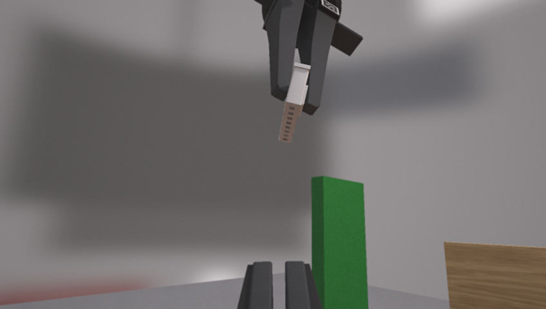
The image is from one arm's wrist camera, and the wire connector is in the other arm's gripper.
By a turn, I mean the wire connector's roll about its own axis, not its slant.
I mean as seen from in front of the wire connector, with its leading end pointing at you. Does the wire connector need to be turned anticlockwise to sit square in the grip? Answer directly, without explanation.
no
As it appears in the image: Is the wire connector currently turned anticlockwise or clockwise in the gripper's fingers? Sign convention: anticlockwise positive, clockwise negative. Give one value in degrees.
20
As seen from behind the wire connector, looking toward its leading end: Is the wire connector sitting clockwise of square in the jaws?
yes
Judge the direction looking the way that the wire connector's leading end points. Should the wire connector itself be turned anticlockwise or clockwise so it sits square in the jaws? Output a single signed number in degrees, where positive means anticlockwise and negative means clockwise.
20
